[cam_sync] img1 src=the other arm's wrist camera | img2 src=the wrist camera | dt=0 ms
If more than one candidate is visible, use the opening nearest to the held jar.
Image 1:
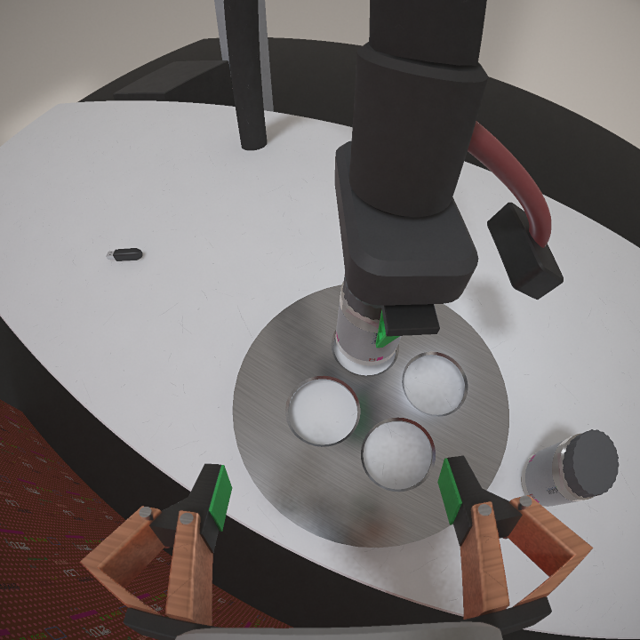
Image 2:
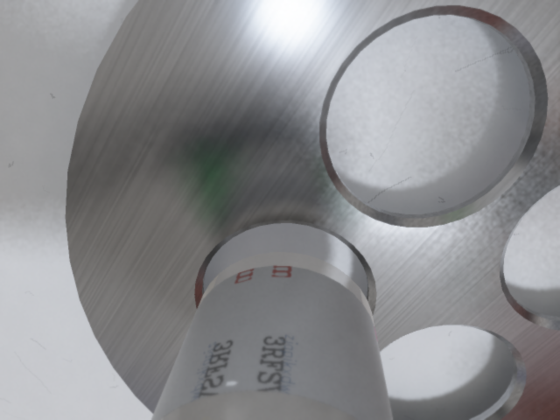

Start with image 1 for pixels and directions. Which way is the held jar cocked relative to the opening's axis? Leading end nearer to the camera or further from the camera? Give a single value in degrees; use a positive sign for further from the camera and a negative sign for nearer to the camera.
-4

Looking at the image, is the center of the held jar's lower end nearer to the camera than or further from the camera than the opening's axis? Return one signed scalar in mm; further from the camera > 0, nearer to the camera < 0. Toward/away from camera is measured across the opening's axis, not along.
-0.1

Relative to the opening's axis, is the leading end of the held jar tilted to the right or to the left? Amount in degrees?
left, 1°
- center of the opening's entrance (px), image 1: (365, 344)
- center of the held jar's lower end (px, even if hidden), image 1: (366, 339)
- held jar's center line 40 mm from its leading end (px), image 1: (374, 309)
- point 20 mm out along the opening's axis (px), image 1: (368, 332)
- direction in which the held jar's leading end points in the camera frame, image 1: [-0.03, 0.58, 0.82]
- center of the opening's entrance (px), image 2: (285, 300)
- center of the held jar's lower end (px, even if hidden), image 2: (284, 323)
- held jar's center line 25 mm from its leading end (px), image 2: (277, 392)
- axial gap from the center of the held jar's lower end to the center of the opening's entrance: 10.2 mm
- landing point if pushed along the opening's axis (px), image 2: (285, 301)
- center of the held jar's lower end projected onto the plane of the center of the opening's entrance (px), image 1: (365, 345)
